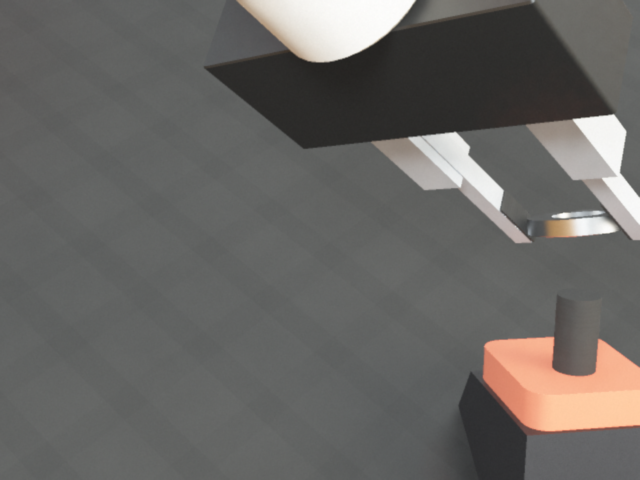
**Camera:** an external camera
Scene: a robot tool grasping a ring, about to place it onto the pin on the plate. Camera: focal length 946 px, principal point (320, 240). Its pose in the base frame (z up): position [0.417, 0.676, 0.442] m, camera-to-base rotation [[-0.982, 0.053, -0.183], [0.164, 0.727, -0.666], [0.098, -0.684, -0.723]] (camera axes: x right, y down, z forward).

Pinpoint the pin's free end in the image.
(579, 294)

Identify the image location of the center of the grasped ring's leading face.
(579, 230)

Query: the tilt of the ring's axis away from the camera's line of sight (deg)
84

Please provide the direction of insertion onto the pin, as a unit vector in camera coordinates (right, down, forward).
[-0.01, 0.97, 0.24]

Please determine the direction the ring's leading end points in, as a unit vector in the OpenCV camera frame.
[0.10, 0.99, 0.09]

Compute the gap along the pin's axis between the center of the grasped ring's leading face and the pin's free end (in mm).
32.6

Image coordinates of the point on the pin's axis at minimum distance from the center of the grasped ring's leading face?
(584, 228)

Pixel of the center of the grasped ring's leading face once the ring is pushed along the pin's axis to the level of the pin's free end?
(574, 296)

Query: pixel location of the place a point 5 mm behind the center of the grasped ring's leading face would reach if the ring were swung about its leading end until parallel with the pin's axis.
(580, 220)

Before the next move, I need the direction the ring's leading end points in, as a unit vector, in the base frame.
[-0.07, 0.68, -0.73]

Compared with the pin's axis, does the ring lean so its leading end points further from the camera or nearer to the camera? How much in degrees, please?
6° nearer

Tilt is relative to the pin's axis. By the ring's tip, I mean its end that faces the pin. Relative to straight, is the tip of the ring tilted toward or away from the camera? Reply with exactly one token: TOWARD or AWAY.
TOWARD

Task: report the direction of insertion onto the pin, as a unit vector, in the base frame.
[0.02, 0.55, -0.84]

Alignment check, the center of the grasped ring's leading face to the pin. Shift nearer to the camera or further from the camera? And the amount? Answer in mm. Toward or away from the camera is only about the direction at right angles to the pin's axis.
4.2 mm further

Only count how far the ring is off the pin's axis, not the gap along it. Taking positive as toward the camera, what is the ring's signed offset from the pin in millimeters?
+4.2 mm

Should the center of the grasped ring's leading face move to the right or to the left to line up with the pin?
right

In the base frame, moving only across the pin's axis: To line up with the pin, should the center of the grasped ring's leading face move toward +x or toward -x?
-x

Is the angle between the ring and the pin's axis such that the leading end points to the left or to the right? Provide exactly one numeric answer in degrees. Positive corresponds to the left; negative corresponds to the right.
-8

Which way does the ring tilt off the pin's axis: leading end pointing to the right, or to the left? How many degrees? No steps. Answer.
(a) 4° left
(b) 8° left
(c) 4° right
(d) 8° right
d
